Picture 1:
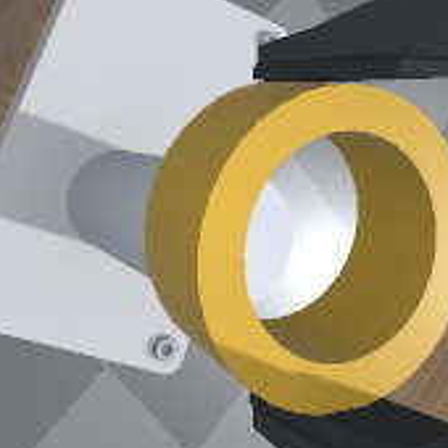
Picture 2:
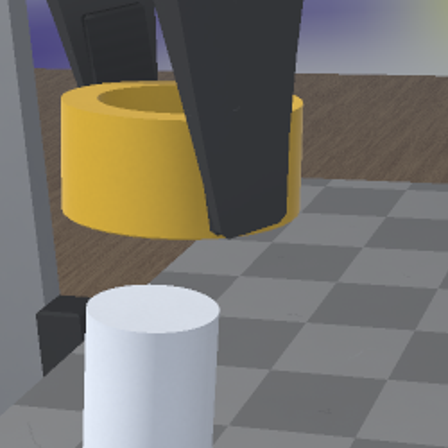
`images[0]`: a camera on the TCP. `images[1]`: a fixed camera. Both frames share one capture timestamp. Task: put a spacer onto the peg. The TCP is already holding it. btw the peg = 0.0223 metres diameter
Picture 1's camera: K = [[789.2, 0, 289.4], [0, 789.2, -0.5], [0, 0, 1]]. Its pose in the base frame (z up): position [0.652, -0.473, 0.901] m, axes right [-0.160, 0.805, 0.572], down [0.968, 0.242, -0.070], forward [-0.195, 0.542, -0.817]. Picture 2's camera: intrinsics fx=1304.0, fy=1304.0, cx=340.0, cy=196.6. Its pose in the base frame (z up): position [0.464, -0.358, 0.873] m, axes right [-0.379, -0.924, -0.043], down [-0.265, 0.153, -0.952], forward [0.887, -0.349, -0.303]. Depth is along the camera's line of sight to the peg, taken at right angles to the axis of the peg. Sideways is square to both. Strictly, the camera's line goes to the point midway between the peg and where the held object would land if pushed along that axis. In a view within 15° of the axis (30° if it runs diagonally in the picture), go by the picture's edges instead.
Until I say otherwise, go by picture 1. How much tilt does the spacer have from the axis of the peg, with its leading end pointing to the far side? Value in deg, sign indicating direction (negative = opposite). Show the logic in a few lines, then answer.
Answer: Leading end at (276, 218)
10 mm back along its center line: (312, 232)
If it were straight, that would be at (312, 227)
The difference has a component of 1.7 px to the far side
At about 6.76 px/mm, that's 1.7 / 6.76 = 0.3 mm
Its rear end leans asin(0.3 / 10) = 2° that way, so its leading end points to the near side
Final answer: -2
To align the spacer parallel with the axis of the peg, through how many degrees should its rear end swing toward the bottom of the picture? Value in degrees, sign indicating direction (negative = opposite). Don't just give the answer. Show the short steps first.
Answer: Leading end at (276, 218)
10 mm back along its center line: (312, 232)
If it were straight, that would be at (312, 227)
The difference has a component of 4.3 px toward the bottom of the picture
At about 8.12 px/mm, that's 4.3 / 8.12 = 0.5 mm
Its rear end leans asin(0.5 / 10) = 3° that way, so its leading end points toward the top of the picture
Final answer: -3
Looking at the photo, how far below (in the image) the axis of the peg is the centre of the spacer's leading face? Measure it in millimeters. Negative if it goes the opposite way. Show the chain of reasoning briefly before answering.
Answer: Leading end at (276, 218), peg at (231, 239)
Gap along the axis ≈ 19.0 mm
Pushed straight on, it lands at (221, 203)
Its miss has a component of 31.2 px toward the top of the picture
Scale that way ≈ 6.52 px/mm
Offset = 31.2 / 6.52 = 4.8 mm
Final answer: -4.8
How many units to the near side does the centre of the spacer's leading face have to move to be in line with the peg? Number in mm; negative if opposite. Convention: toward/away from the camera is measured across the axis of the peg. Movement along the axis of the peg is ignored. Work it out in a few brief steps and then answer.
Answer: Picture 1: leading end at (276, 218), peg at (231, 239)
Picture 2: leading end at (182, 208), peg at (153, 307)
Let g be the gap along the axis, d the offset away from picture 1's camera, and s the offset downward in picture 1
s ≈ -4.8 mm
In picture 1 it looks 5.0 mm out along the axis: 0.43 g + 0.9 d + 0.04 s = 5.0
In picture 2 it looks 16.1 mm out along the axis: 0.93 g - 0.04 d + 0.36 s = 16.1
Solving: g = 19.0 mm, d = -3.3 mm
Final answer: -3.3
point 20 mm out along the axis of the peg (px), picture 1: (290, 260)
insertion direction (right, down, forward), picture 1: [-0.48, 0.12, 0.87]
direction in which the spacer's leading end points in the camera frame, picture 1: [-0.48, 0.06, 0.87]
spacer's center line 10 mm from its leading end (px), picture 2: (182, 148)
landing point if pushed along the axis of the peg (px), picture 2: (177, 317)
